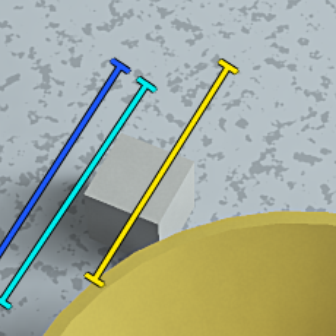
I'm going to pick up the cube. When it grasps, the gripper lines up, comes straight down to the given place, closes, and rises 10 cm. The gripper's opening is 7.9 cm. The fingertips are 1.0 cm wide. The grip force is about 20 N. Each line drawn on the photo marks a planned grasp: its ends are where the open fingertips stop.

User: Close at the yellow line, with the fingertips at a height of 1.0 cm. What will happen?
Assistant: It's held firmly, and lifts cleanly.
